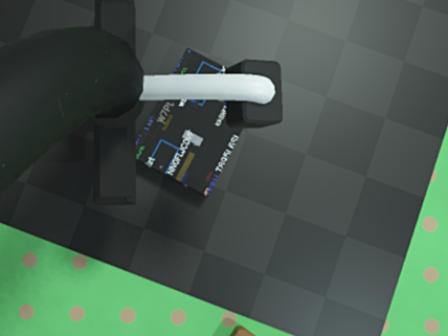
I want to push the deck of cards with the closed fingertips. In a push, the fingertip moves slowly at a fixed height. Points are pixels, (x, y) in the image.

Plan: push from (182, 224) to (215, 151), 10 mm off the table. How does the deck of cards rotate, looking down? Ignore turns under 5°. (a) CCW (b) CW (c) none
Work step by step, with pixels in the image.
In the image, it goes mostly up.
The center of mass is at (196, 122).
The push's line passes right of the center of mass.
Pushing up, right of the center of mass, turns it counterclockwise.
Answer: a
